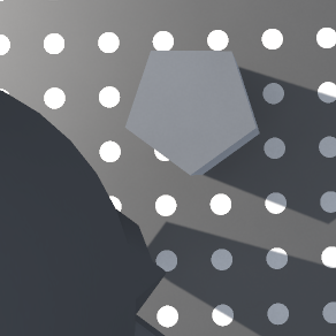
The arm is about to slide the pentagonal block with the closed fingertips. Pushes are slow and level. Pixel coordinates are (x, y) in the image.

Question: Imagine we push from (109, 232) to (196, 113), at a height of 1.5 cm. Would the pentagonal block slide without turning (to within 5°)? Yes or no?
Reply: Yes
